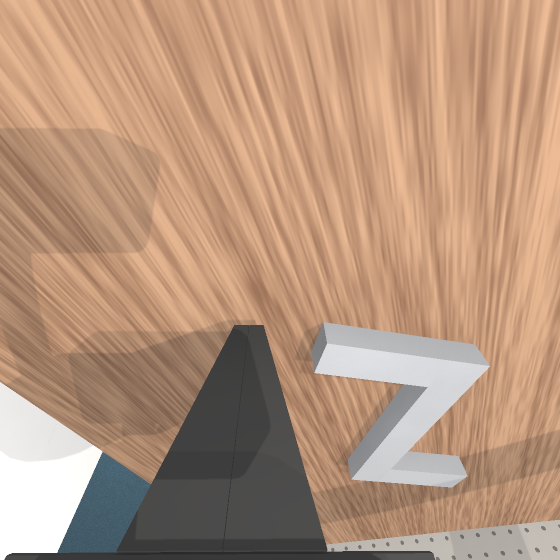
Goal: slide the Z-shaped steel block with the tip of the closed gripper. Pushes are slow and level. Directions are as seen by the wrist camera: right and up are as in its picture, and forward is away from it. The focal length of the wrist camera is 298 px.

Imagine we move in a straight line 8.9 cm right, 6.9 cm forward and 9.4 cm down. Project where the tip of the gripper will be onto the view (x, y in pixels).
(392, 456)

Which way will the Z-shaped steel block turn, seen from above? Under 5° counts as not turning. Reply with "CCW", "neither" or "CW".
CCW

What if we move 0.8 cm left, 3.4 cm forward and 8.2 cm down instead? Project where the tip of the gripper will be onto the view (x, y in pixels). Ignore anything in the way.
(241, 471)

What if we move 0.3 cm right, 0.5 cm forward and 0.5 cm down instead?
(258, 343)
